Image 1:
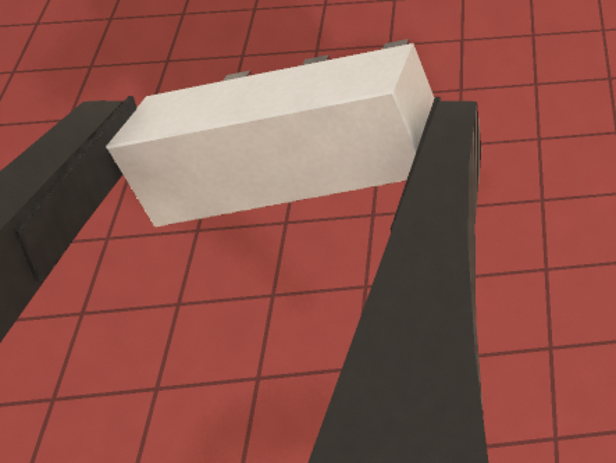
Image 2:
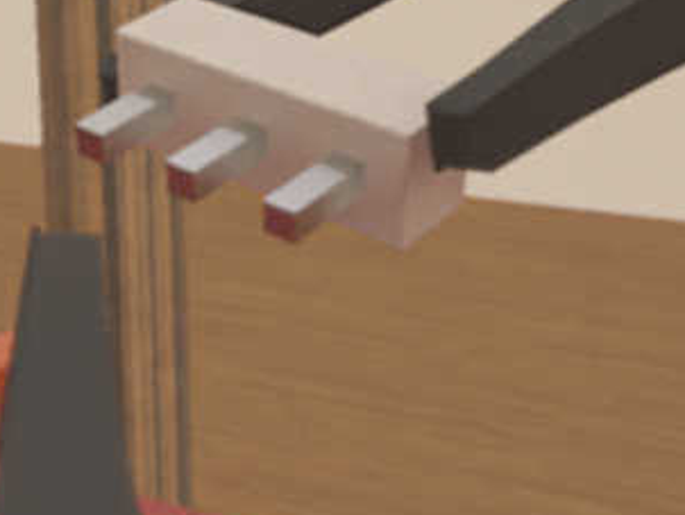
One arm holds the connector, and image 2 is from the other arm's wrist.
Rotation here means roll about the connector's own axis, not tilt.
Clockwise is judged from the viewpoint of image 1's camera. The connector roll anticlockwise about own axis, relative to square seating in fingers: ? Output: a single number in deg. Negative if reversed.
13
